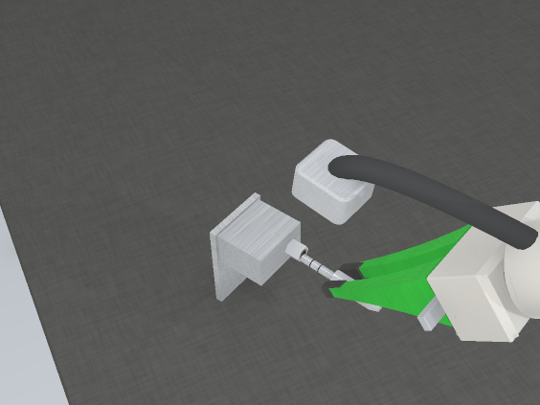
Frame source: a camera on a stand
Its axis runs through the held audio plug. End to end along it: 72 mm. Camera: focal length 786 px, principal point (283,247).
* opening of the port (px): (303,254)
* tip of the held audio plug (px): (301,257)
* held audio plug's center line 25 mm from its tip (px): (328,273)
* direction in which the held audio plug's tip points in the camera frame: [-0.80, -0.50, 0.32]
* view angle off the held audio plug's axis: 73°
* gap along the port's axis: 0.4 mm
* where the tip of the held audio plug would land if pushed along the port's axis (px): (301,256)
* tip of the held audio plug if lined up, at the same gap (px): (303,254)
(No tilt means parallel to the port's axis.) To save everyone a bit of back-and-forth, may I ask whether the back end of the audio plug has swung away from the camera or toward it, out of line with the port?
Away
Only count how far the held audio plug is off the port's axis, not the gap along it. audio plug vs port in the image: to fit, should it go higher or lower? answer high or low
high
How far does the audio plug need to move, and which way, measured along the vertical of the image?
2.5 mm toward the top
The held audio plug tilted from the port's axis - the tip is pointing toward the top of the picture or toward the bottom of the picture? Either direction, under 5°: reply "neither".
neither
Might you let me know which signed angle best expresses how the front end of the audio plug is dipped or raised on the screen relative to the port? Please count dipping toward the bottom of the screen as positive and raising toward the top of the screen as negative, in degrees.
-2°
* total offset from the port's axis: 2.5 mm
